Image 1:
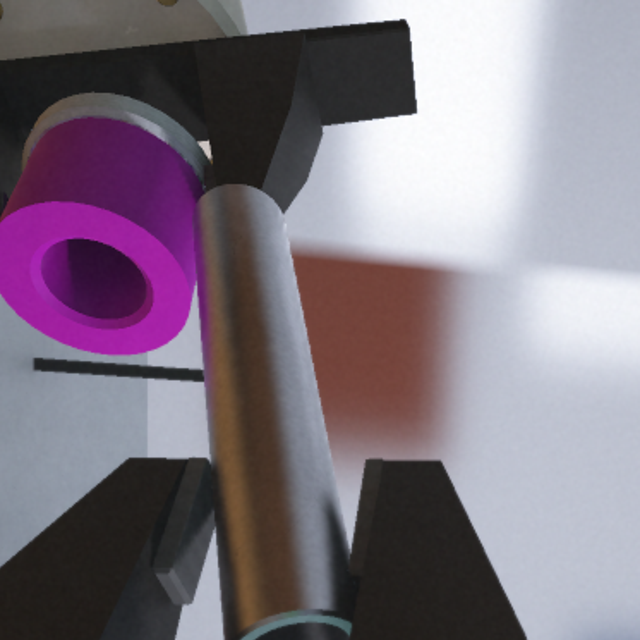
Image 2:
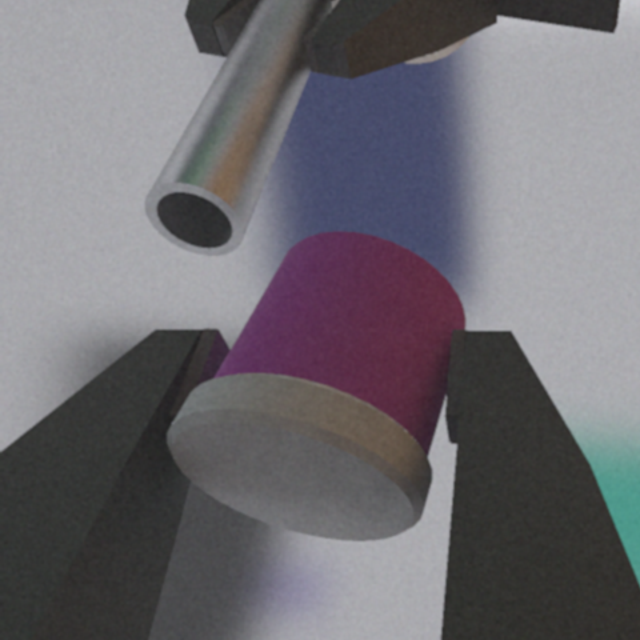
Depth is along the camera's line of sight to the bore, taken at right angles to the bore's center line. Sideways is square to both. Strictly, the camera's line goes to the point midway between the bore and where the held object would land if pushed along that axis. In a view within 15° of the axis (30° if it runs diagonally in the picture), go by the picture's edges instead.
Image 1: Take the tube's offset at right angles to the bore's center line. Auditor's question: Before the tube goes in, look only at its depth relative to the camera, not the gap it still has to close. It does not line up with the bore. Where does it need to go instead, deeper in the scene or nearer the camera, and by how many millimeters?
Deeper in the scene, 23.7 mm
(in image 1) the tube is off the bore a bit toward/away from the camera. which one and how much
toward, 23.7 mm
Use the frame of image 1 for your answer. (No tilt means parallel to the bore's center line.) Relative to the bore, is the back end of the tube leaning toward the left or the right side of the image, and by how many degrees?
Toward the right side, 8 degrees
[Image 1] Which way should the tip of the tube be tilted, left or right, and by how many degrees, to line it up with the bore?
Right, 8 degrees
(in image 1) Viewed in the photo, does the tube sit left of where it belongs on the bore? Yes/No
No
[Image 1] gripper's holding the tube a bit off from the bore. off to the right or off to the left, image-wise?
to the right
